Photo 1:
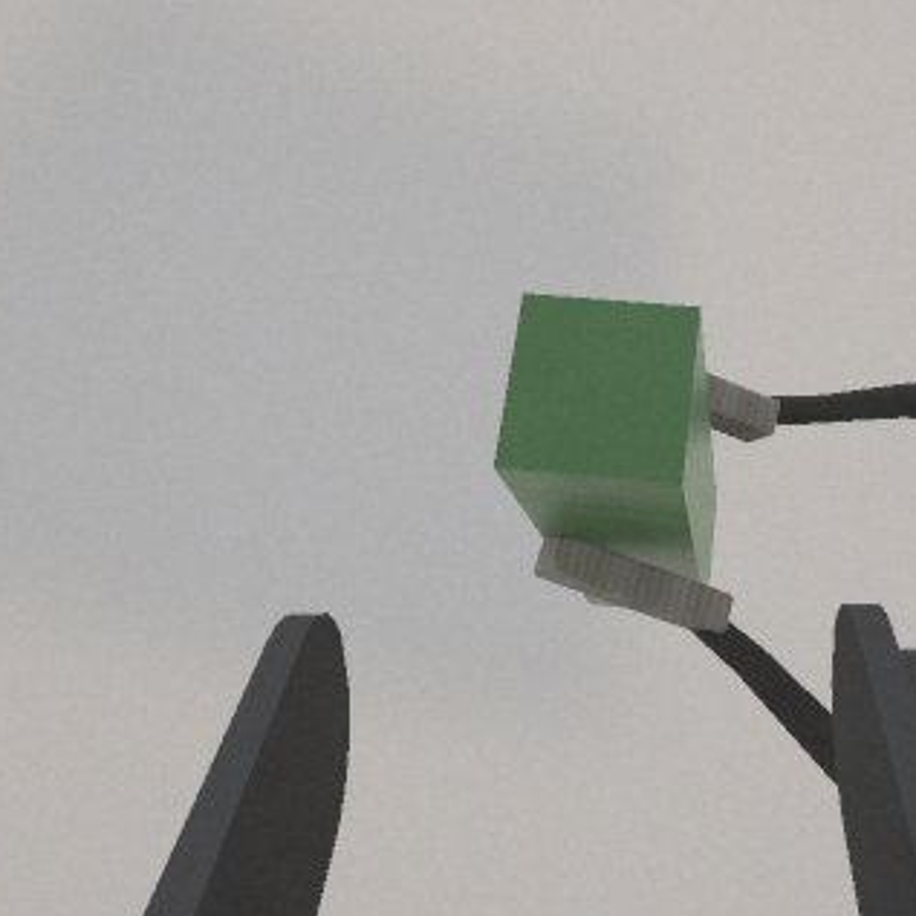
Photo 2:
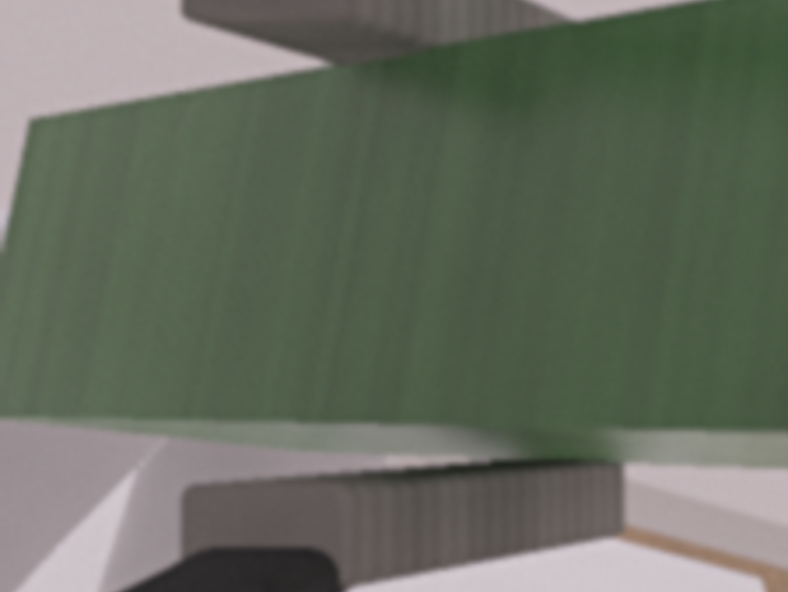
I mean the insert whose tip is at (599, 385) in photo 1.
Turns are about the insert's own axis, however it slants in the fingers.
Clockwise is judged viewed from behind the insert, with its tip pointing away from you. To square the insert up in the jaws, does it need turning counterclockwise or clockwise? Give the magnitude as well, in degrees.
Counterclockwise, 9.1°

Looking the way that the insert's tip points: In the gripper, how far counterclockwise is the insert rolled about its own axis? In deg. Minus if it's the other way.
-9.1
